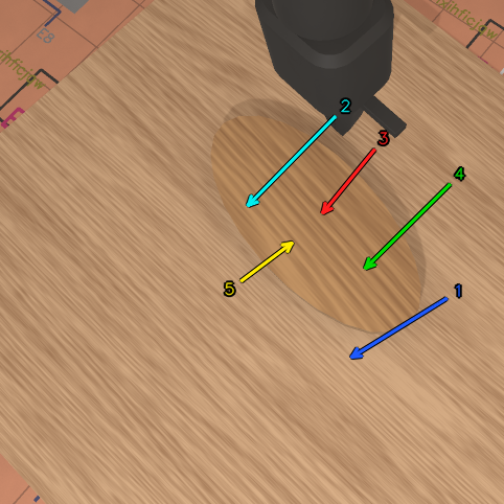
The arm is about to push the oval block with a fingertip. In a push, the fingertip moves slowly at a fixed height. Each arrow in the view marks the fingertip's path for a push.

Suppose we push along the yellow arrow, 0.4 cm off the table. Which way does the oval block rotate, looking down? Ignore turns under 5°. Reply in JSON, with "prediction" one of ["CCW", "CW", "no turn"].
{"prediction": "no turn"}

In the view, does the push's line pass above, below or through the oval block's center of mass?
Through it

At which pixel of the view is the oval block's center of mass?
(313, 221)

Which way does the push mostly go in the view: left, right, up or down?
right

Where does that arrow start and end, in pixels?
From (241, 280) to (291, 243)
